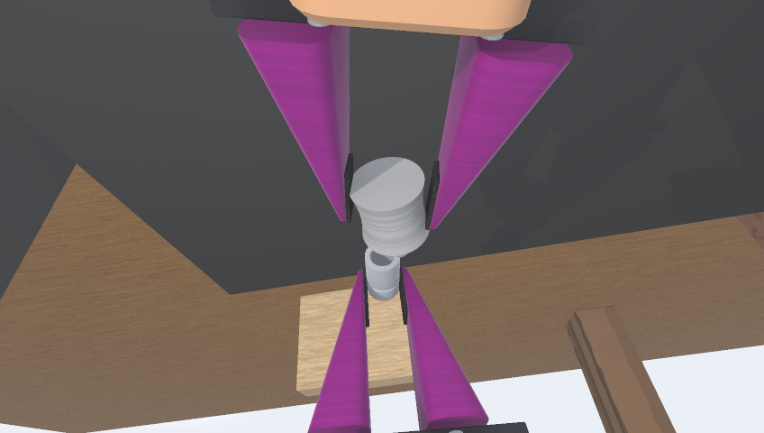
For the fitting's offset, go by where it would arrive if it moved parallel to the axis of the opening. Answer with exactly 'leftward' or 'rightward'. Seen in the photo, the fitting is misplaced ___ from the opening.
rightward
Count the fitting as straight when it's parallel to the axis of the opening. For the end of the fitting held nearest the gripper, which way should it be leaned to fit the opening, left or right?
right
